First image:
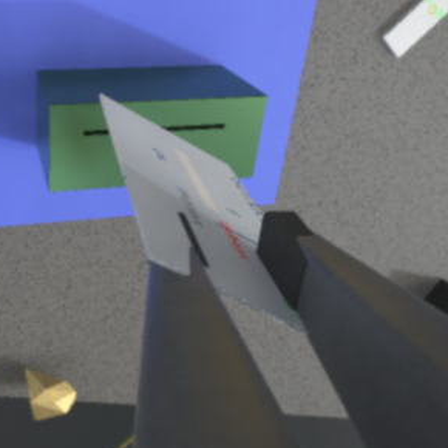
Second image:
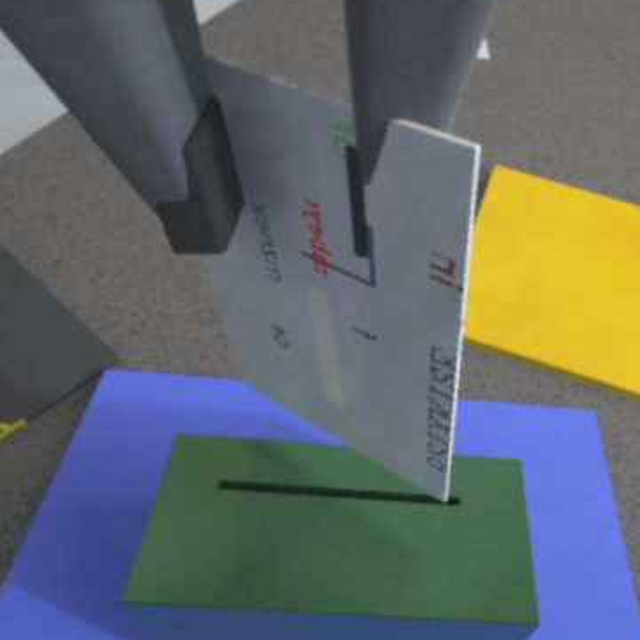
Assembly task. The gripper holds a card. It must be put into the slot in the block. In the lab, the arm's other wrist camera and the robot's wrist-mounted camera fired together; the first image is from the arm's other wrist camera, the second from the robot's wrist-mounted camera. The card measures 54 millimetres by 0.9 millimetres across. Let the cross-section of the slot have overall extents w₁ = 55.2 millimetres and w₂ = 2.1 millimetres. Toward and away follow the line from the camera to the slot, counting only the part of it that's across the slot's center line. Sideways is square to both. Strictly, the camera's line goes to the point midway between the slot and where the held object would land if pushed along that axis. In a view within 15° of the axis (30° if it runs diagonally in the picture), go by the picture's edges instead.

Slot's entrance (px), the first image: [155, 129]
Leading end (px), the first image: [165, 131]
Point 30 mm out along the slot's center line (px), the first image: [186, 167]
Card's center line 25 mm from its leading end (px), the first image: [184, 165]
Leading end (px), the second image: [337, 437]
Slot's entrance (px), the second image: [341, 493]
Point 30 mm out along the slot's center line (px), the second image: [347, 426]
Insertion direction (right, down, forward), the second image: [-0.14, 0.73, 0.67]
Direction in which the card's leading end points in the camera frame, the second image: [-0.02, 0.74, 0.67]
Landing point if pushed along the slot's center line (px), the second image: [335, 467]
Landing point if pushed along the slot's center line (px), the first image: [152, 115]
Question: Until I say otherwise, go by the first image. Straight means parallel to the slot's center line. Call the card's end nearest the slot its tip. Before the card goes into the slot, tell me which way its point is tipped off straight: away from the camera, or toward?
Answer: Away
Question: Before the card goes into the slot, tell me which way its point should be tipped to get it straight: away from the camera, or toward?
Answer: Toward
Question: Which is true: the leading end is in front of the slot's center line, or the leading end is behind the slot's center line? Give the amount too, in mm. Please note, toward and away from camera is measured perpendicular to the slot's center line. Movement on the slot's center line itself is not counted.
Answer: 5.7 mm in front
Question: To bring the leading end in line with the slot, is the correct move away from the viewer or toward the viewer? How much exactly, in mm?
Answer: 5.7 mm away
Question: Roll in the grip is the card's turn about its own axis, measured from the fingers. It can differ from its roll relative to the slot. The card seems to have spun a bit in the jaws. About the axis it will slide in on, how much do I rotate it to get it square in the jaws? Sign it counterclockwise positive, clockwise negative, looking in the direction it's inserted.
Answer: 30°
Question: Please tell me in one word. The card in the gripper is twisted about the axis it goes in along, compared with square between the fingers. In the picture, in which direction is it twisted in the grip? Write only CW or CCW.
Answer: CW
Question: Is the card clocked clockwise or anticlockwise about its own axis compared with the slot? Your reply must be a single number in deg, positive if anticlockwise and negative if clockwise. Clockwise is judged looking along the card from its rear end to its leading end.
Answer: -30
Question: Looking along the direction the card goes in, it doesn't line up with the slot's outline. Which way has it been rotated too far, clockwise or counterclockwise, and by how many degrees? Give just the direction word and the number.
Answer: clockwise 30
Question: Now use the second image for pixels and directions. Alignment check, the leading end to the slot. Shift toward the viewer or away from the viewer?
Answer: Toward
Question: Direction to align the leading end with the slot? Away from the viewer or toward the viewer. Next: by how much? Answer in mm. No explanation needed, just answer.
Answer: 5.8 mm toward
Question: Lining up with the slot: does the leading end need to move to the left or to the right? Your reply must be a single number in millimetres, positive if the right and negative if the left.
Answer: 1.8
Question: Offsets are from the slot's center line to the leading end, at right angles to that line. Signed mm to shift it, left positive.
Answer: -1.8 mm
